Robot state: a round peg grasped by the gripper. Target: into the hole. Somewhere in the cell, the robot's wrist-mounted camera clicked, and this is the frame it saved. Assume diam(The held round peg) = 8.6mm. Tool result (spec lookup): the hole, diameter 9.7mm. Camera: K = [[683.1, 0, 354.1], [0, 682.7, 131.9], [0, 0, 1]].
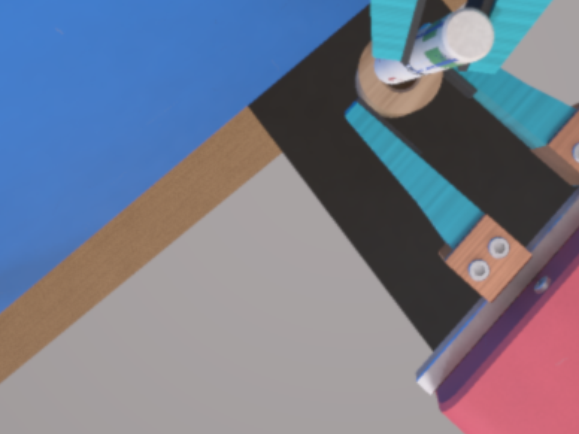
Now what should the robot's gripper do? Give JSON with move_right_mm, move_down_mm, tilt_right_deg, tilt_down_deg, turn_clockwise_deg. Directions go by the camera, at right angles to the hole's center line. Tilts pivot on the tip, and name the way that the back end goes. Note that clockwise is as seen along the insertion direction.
{"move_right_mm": 3.5, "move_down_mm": -0.2, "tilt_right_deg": -8, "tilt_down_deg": -1, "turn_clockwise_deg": 0}
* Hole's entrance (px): (400, 71)
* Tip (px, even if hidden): (391, 66)
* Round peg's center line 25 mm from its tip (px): (416, 55)
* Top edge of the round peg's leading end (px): (391, 51)
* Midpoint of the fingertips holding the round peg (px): (433, 45)
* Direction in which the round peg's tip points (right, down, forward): [-0.16, -0.01, 0.99]
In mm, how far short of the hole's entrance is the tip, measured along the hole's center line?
Unclear from nearly end-on: roughly 2 to 21 mm. A side view would settle it.
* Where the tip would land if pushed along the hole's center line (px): (387, 71)
